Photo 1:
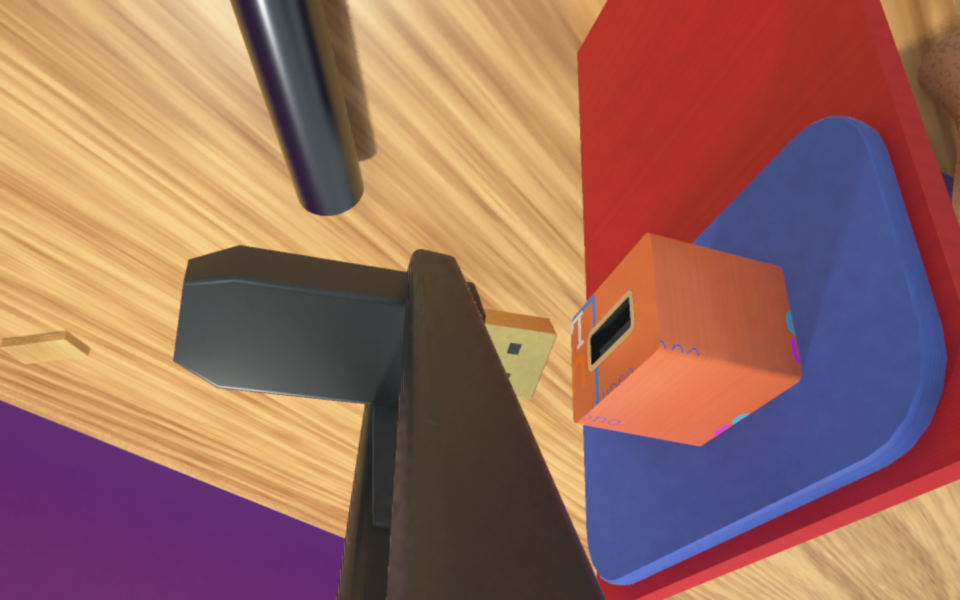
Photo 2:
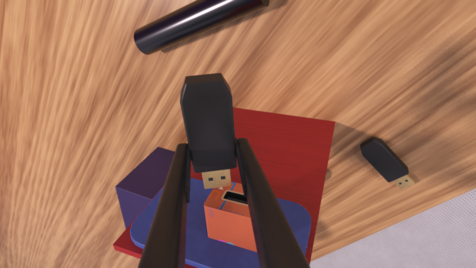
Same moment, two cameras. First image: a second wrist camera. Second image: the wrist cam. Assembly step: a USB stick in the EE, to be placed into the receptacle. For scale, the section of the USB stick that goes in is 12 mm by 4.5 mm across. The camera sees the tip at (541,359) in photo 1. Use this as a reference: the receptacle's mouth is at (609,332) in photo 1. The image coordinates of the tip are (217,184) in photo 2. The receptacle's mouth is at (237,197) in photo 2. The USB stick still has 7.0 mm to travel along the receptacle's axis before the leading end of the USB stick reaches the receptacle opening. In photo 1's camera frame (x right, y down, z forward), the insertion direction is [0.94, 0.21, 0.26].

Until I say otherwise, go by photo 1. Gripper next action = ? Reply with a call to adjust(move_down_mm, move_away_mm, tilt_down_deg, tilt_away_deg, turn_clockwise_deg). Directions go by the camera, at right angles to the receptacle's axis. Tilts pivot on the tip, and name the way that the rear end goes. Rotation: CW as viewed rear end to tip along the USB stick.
adjust(-5.9, -6.5, -3, 3, 27)

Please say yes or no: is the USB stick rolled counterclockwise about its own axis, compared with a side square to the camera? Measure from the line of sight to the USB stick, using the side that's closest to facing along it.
No
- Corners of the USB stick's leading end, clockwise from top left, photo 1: (550,317), (558,334), (532,400), (525,381)
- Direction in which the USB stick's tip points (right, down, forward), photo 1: [0.94, 0.15, 0.30]
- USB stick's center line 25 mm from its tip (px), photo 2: (211,139)
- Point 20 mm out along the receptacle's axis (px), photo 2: (236,162)
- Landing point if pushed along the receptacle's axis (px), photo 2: (218,195)
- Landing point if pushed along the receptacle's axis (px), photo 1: (584,368)

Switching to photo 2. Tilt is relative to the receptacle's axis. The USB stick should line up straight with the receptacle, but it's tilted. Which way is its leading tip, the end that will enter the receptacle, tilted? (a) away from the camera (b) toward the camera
a
